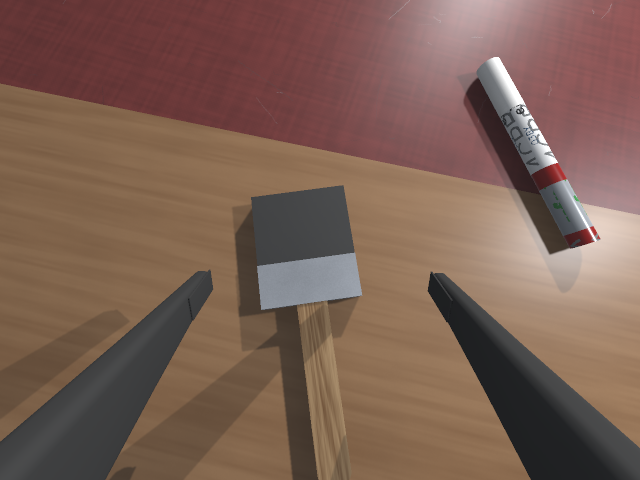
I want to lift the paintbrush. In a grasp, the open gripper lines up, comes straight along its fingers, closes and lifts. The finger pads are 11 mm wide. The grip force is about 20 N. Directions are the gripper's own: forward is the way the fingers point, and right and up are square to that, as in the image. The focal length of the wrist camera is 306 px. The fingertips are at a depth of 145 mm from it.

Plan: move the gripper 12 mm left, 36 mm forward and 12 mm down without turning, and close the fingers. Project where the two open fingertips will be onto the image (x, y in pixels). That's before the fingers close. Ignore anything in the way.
[215, 266] and [387, 268]

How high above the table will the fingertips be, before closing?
14 mm

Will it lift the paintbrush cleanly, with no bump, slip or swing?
Yes
